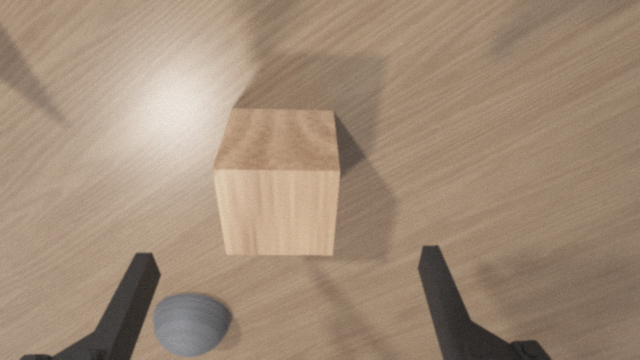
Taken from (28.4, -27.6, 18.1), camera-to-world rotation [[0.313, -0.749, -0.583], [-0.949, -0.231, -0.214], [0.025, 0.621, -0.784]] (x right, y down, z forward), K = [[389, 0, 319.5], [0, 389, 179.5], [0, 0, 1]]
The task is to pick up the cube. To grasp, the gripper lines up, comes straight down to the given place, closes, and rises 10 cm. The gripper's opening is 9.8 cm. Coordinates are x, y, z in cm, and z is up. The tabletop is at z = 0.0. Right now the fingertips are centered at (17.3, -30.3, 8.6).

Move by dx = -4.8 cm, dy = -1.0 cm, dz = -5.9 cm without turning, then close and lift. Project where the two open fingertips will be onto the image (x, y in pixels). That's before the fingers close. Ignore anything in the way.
(200, 237) and (372, 233)

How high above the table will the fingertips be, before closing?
2.6 cm

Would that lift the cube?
No.

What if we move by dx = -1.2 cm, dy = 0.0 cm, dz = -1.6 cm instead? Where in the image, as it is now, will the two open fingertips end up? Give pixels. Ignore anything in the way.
(166, 252) and (398, 247)

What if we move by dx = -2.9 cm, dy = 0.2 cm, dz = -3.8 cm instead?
(172, 239) and (371, 234)

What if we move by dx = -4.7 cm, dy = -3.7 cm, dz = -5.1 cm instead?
(246, 256) and (419, 252)
